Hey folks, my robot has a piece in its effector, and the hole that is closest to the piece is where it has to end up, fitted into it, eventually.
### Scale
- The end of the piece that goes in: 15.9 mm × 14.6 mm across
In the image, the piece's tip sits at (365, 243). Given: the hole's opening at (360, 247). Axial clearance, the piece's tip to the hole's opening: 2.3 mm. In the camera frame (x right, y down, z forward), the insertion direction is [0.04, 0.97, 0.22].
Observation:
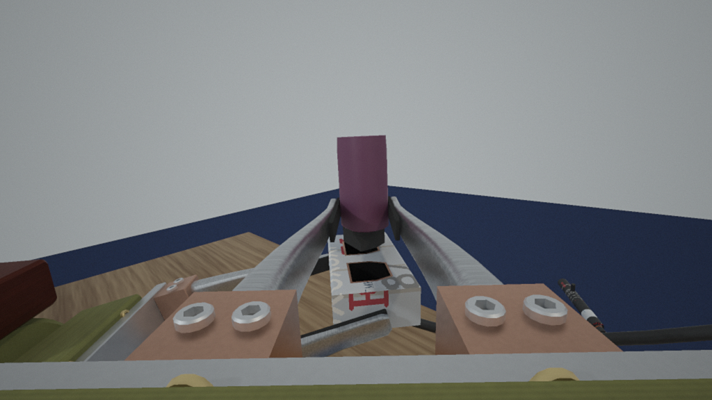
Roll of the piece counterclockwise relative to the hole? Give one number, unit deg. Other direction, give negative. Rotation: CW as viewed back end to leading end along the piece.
24.4

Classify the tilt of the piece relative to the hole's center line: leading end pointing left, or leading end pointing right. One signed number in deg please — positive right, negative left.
0.6
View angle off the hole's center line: 68.3 degrees
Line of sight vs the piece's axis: 69.4 degrees
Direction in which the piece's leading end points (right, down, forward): [0.05, 0.98, 0.22]
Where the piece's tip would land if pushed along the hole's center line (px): (365, 247)
